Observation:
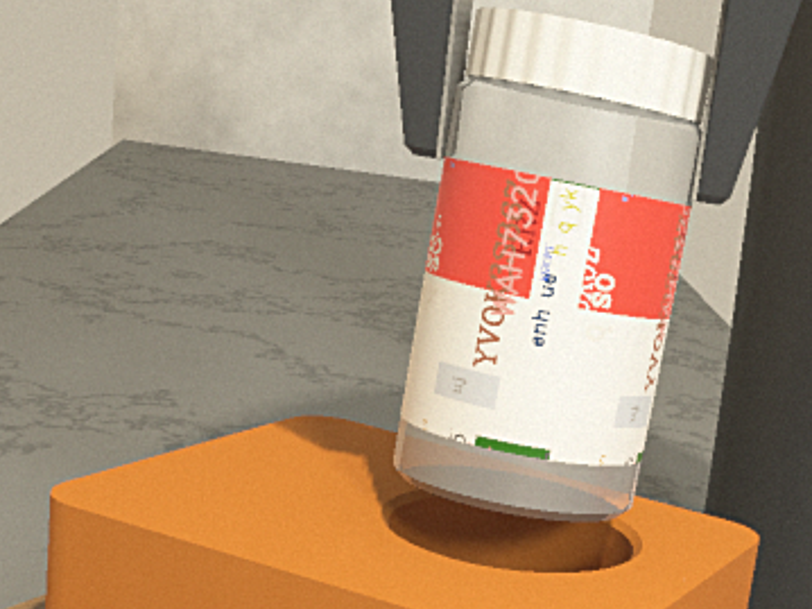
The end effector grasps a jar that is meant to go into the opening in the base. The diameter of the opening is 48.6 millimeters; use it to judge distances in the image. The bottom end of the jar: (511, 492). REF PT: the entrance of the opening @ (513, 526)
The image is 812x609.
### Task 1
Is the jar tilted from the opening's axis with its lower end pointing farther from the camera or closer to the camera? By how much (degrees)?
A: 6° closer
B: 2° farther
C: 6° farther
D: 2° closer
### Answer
A
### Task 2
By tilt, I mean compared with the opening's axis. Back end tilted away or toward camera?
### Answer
away
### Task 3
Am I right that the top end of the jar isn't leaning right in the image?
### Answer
No
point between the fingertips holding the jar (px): (570, 177)
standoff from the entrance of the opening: 7.3 mm
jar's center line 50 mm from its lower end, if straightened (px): (545, 237)
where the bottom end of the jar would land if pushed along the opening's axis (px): (507, 527)
